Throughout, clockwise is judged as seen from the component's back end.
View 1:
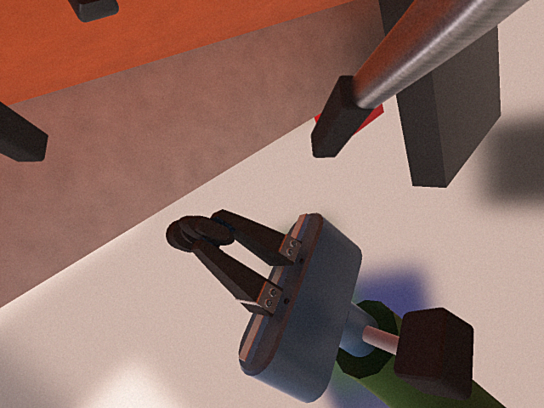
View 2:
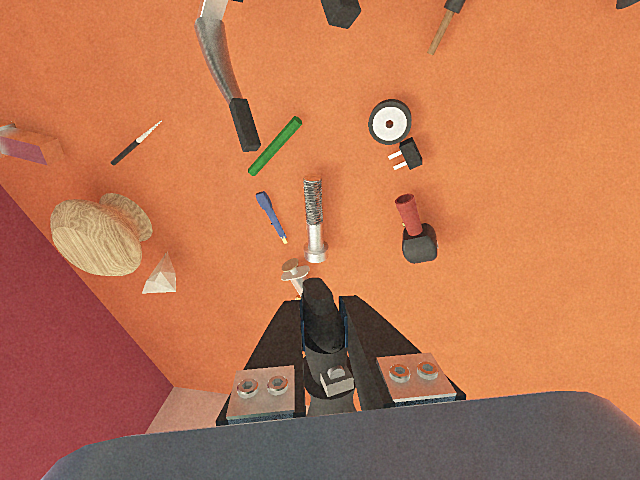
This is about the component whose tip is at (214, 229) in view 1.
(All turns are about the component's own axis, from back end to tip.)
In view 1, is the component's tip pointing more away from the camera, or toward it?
Toward
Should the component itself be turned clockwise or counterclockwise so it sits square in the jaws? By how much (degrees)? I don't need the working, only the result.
Counterclockwise, 12.1°
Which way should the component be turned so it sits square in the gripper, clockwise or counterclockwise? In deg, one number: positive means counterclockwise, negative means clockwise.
12.1
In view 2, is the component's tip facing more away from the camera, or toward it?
Toward
